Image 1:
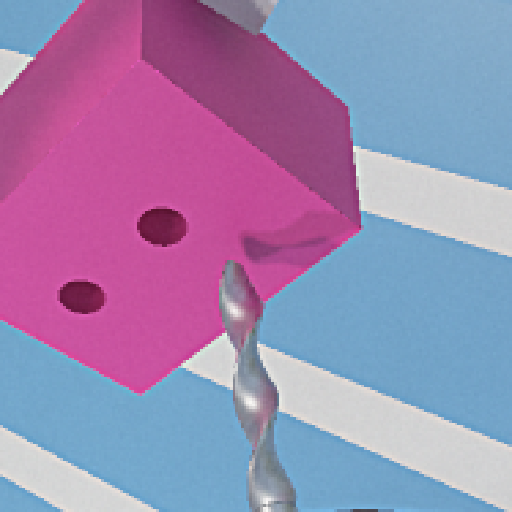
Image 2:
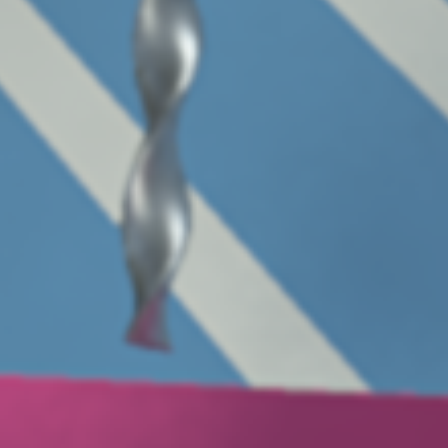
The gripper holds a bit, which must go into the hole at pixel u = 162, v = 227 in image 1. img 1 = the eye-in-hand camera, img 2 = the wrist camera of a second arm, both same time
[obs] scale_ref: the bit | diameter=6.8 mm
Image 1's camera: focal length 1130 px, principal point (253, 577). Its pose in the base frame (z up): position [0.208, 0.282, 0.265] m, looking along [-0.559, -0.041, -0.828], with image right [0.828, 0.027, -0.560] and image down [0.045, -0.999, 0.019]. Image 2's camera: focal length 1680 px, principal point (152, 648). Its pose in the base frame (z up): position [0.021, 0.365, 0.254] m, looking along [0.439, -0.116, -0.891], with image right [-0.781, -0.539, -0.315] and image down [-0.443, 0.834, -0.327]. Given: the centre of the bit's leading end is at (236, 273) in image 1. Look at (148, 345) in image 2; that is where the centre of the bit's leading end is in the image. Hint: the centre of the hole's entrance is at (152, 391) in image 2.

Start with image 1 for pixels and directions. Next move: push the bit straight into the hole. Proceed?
No. Swing the bit's back end 6° left and 4° closer to the camera, pivoting on its leading end. Move the bit 11.3 mm left and 5.1 mm closer to the camera. Then guide it straight in.
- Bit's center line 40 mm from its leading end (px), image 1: (271, 491)
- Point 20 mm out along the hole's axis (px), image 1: (161, 324)
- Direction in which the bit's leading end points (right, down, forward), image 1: [-0.13, -0.89, 0.44]
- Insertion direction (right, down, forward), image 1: [-0.03, -0.87, 0.50]
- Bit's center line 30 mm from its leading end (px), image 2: (168, 31)
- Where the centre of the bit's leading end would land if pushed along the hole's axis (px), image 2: (145, 395)
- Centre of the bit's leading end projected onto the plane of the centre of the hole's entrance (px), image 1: (235, 251)
